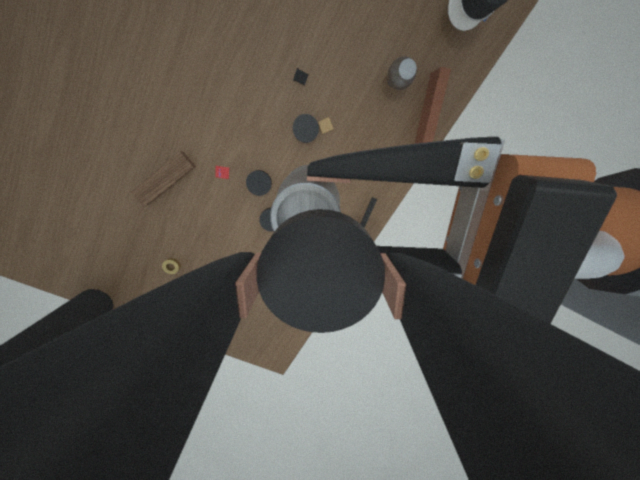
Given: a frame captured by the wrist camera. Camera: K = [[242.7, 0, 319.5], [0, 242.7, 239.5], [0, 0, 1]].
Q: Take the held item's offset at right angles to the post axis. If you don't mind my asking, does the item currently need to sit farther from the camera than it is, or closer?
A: closer
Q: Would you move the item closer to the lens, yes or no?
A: Yes
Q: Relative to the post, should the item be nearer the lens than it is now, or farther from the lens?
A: Nearer
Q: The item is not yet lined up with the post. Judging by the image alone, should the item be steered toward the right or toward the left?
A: Toward the left
